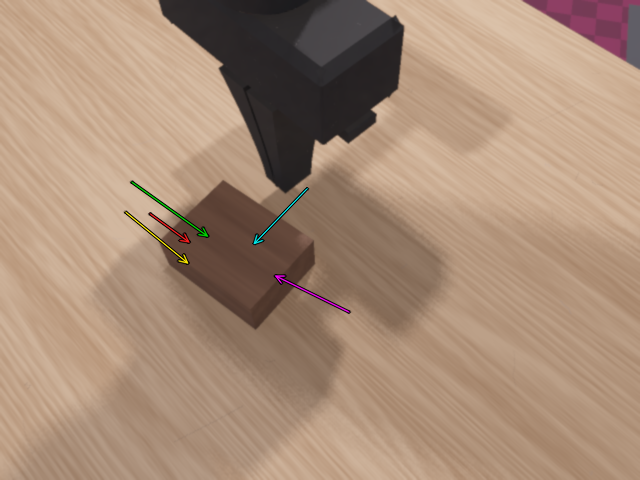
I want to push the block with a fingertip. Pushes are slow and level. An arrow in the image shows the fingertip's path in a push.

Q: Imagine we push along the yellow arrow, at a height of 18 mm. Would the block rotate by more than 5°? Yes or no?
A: Yes
